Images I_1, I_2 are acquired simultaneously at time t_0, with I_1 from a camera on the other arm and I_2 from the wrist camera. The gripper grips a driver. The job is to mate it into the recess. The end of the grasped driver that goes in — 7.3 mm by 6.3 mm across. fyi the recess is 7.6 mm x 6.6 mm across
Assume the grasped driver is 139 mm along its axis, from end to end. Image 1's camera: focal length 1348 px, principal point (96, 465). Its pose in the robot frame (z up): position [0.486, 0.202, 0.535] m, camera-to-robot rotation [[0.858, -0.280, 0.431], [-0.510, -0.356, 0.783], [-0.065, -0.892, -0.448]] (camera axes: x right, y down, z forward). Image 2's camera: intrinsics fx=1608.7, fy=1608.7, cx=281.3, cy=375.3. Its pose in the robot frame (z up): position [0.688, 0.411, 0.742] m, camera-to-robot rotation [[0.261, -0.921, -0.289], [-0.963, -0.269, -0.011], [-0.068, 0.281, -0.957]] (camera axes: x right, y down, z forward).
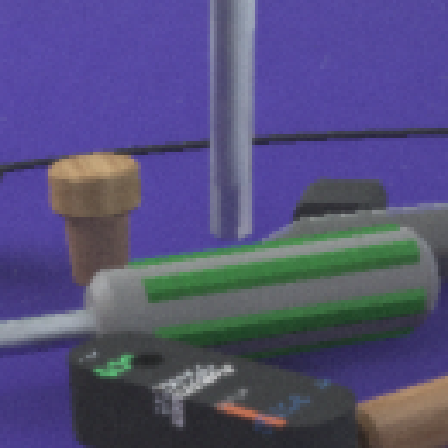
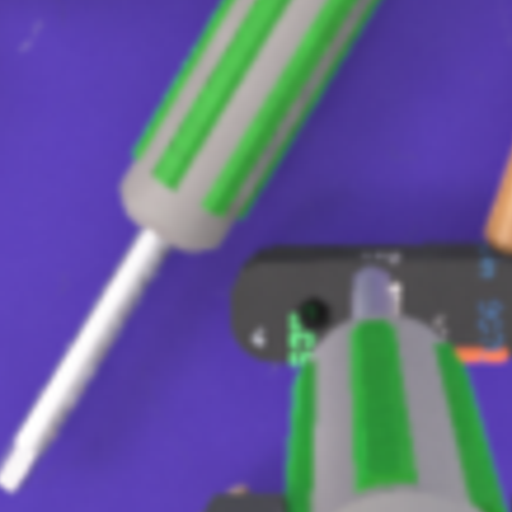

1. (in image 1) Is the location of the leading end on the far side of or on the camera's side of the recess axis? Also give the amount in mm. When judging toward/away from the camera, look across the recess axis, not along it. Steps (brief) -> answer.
Image 1: leading end at (230, 235), recess at (147, 360)
Image 2: leading end at (371, 284), recess at (314, 314)
Let g be the gap along the axis, d the offset away from image 1's camera, and s the offset to the right in image 1
s ≈ 16.2 mm
In image 1 it looks 21.8 mm out along the axis: 0.93 g + 0.38 d - 0.01 s = 21.8
In image 2 it looks 9.0 mm across the axis (right is positive): -0.79 d + 0.62 s = 9.0
Solving: g = 23.1 mm, d = 1.3 mm
=> 1.3 mm to the far side

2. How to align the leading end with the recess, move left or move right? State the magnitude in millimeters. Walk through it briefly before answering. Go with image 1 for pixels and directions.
Leading end at (230, 235), recess at (147, 360)
Gap along the axis ≈ 23.2 mm
Pushed straight in, it lands at (233, 353)
Its miss has a component of 85.8 px right
Scale that way ≈ 5.29 px/mm
Offset = 85.8 / 5.29 = 16.2 mm
=> 16.2 mm left

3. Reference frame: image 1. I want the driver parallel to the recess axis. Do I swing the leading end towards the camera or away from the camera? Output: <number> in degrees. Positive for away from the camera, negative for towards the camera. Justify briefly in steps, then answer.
If it were straight, the driver would be seen about 73° from end-on
It's seen about 71° from end-on
Its tail end leans 73 - 71 = 2° towards the camera, so its leading end points away from the camera
=> -2

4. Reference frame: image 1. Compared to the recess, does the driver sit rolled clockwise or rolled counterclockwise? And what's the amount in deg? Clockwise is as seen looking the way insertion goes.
Can't tell exactly from this view: probably between 22 deg clockwise and 8 deg counterclockwise. I'd look again from closer, or from another side.

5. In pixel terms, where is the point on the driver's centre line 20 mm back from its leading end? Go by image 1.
(231, 125)

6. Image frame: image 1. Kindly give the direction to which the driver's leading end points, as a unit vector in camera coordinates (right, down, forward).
[0.04, 0.88, 0.47]

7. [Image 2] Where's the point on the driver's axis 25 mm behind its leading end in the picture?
(375, 318)

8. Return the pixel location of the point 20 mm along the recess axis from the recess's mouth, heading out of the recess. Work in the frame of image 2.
(309, 341)

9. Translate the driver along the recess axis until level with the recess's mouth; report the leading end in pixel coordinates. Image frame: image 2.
(373, 257)

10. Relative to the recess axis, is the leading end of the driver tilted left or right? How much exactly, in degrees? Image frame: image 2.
2 deg left
